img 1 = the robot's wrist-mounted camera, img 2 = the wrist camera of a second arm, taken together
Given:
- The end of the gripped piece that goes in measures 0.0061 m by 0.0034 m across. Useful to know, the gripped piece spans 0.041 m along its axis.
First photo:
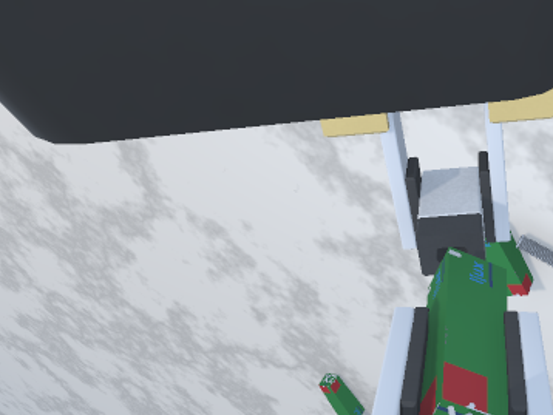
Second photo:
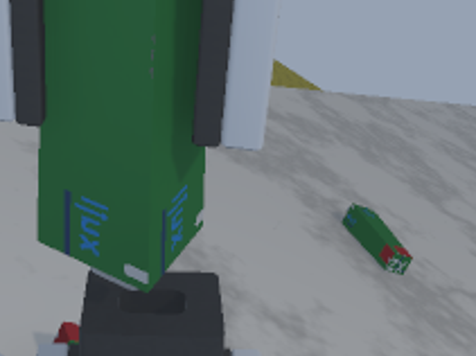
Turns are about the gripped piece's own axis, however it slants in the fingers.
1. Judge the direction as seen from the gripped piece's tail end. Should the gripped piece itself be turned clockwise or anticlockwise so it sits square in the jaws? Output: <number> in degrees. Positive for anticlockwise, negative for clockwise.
+22
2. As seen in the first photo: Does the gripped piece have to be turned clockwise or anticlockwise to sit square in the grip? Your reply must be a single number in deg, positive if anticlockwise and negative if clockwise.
+22
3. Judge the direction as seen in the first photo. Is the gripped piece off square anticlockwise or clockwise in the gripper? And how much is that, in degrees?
clockwise, 22°
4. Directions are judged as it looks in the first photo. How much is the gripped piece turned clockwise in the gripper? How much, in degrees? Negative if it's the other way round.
+22
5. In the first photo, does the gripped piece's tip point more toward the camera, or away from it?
away
